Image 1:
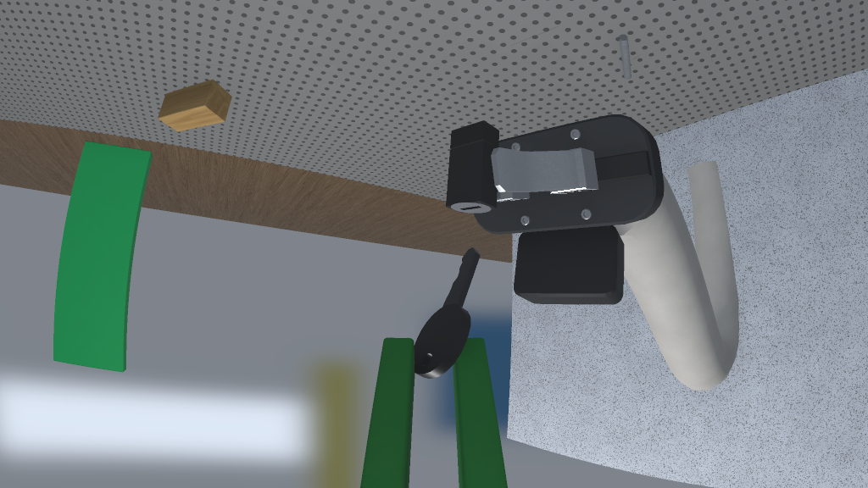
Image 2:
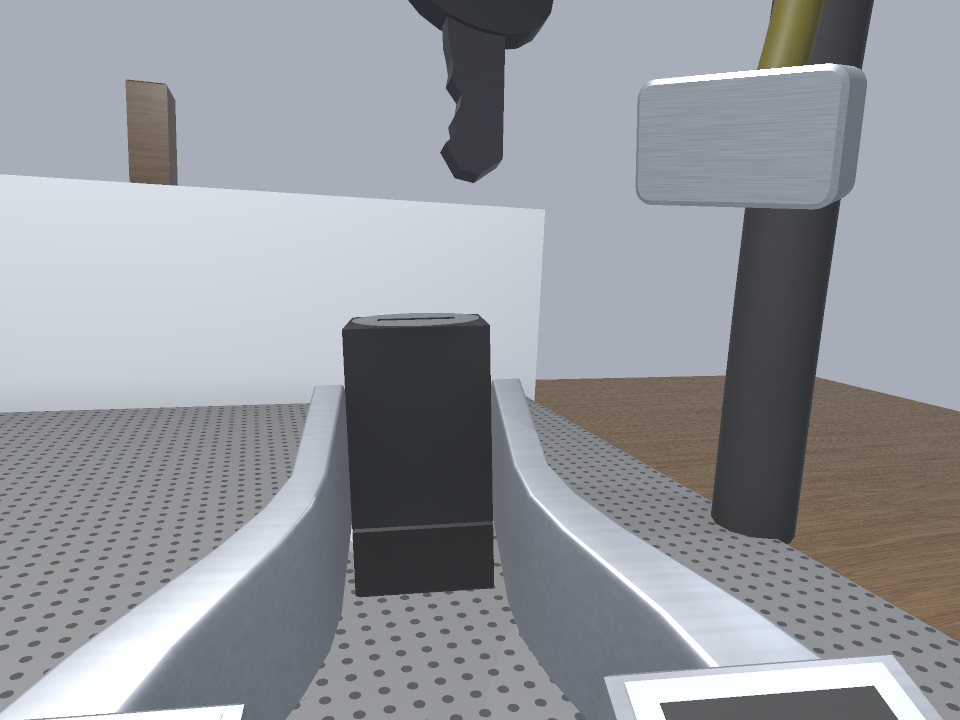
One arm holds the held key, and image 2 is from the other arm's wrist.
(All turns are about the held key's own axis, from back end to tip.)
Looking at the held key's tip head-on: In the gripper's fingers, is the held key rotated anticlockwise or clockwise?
Anticlockwise
